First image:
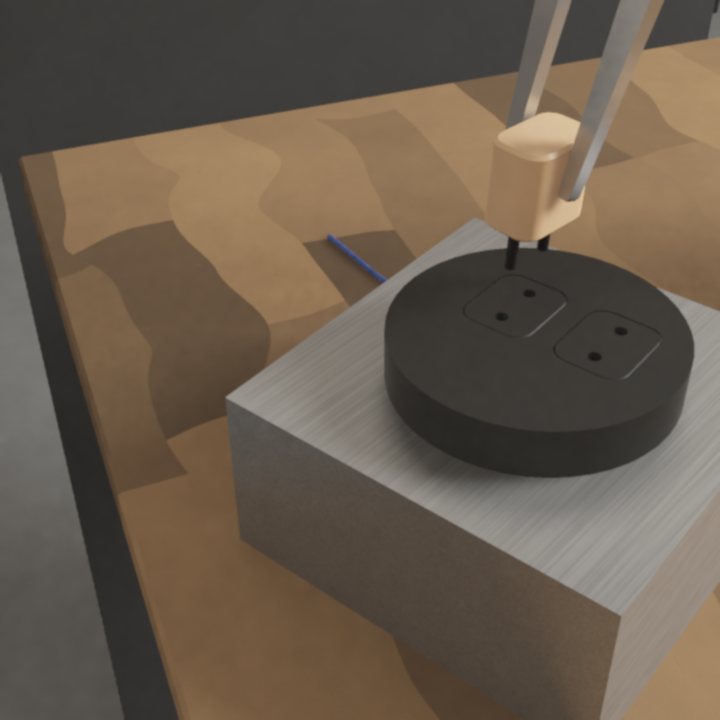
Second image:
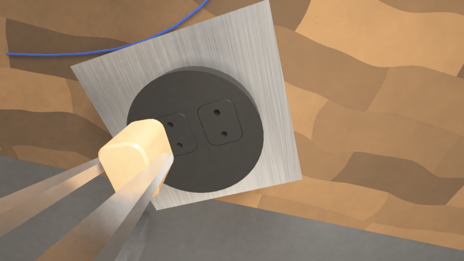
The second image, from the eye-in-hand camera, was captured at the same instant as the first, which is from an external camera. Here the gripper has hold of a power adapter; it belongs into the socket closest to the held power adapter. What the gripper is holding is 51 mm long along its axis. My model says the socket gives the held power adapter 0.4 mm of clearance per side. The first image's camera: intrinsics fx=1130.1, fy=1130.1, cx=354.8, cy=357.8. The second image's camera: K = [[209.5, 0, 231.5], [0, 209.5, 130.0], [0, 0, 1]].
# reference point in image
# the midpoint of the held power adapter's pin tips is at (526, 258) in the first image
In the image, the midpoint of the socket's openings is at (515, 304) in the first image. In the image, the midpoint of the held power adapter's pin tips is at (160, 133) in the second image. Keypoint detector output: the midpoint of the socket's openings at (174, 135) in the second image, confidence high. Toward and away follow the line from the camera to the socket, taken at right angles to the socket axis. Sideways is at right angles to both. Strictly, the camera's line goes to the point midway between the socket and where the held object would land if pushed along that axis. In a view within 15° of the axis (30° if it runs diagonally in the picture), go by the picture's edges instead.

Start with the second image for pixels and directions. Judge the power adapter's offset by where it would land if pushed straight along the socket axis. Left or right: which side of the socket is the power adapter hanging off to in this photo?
left
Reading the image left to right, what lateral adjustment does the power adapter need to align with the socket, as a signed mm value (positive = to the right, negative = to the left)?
+10.1 mm
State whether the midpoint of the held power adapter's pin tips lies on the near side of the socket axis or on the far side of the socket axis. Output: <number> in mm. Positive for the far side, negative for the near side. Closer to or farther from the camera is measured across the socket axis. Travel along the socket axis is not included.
-3.9
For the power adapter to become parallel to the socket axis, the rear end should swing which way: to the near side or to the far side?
far side
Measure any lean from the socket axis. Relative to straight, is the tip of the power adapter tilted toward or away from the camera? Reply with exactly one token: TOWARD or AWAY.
AWAY
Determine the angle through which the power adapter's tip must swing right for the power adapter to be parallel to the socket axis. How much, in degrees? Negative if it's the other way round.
0
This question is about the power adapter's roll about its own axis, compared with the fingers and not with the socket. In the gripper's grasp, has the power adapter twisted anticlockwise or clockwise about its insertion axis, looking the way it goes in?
Anticlockwise
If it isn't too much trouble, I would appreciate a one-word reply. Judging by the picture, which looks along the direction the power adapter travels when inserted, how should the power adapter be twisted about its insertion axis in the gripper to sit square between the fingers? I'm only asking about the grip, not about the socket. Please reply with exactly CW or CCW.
CW
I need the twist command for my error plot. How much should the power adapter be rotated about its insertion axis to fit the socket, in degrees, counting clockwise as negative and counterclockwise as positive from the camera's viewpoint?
7°
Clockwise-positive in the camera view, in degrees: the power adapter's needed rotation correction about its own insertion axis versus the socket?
-7°
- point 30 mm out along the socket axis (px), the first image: (522, 235)
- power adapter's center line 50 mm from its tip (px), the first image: (544, 136)
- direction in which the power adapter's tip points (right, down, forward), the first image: [-0.03, 0.79, 0.62]
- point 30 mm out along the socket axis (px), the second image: (162, 155)
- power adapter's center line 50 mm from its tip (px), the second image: (129, 174)
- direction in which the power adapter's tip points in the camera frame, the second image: [0.00, -0.40, 0.91]
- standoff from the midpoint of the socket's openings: 13.9 mm
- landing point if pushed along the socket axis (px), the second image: (166, 125)
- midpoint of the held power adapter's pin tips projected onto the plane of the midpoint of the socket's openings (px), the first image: (523, 289)
